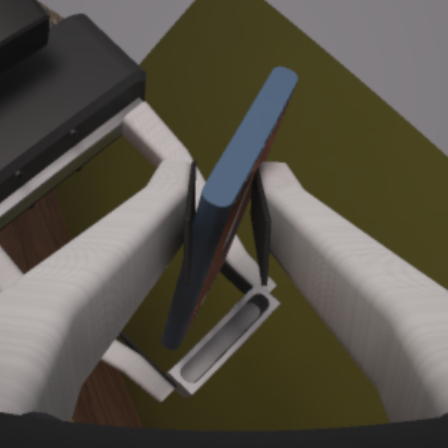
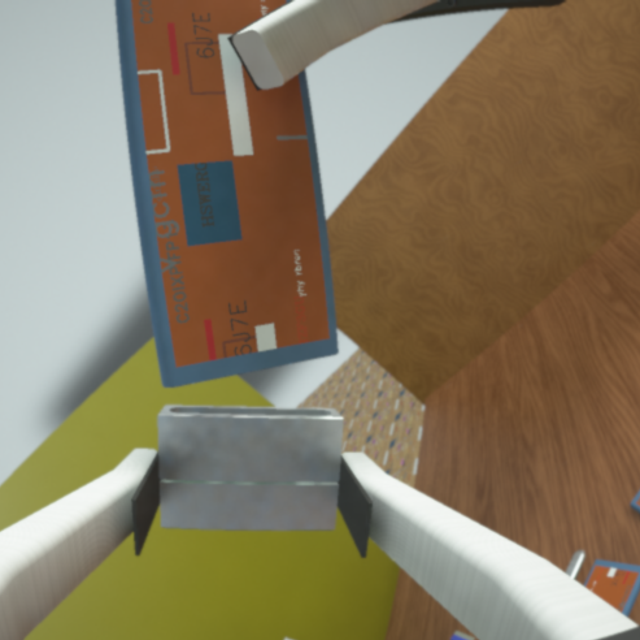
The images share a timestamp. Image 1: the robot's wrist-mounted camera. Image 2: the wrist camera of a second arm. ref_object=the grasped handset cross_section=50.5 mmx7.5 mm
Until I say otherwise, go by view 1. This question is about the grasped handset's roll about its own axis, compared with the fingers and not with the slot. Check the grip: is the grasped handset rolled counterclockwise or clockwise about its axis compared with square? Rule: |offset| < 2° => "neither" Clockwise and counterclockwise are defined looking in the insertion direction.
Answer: Clockwise

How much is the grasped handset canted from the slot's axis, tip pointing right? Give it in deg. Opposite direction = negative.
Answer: -1

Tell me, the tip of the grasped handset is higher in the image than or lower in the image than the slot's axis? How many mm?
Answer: 14.0 mm higher

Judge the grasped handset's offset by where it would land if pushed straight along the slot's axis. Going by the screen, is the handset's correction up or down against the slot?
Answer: The correction is down on the screen.

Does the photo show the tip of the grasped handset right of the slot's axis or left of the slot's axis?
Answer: Left

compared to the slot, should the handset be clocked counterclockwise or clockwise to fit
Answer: clockwise

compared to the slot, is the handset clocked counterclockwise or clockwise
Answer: counterclockwise

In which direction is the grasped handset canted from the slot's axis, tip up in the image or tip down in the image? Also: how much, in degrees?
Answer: 10° down
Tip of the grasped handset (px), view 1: (195,297)
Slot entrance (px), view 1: (226,337)
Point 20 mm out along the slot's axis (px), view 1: (234,330)
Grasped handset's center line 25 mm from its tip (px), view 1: (204,272)
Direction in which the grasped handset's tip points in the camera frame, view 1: [-0.20, 0.68, 0.71]
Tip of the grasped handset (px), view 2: (254,367)
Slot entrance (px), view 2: (250,411)
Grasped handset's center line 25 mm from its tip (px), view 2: (242,275)
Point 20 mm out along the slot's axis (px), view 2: (252,348)
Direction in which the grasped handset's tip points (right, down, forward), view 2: [0.12, 0.95, 0.28]
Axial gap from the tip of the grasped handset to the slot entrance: 16.6 mm
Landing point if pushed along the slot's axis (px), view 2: (252,427)
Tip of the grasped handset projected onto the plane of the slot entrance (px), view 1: (191,304)
